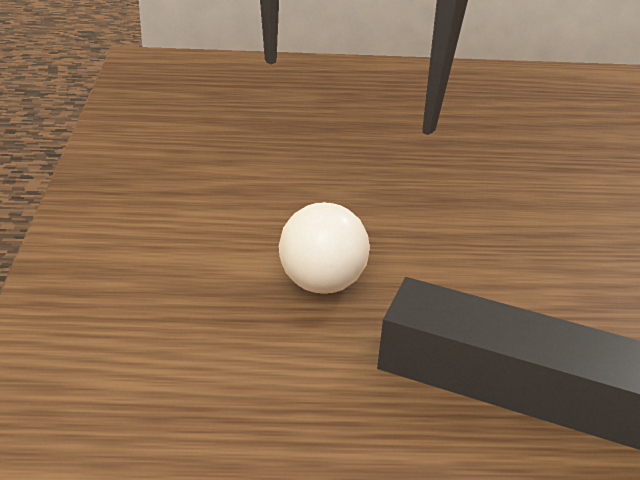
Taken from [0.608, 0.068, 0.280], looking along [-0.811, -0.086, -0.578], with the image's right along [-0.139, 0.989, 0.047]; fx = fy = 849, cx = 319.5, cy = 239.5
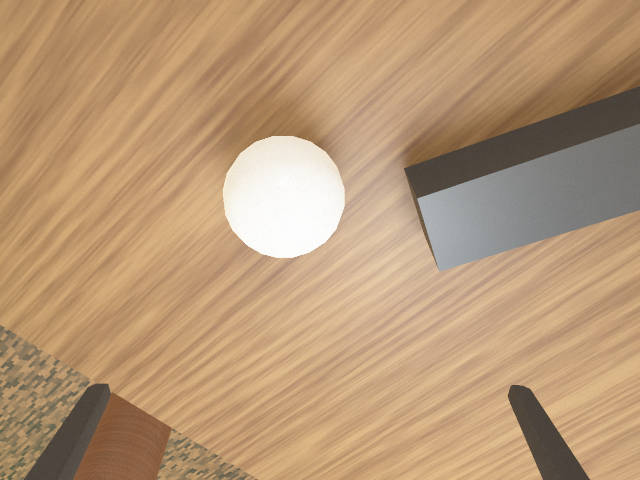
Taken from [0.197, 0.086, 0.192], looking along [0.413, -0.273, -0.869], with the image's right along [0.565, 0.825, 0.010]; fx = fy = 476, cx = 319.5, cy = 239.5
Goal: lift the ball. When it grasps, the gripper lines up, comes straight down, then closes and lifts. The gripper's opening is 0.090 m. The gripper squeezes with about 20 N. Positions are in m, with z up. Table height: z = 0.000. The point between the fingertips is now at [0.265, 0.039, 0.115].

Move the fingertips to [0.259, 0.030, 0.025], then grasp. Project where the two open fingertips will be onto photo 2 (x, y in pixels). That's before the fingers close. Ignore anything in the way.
[169, 212] and [400, 215]

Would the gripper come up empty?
No

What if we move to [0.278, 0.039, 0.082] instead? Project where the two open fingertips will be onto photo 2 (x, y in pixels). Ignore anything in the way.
[184, 327] and [486, 329]
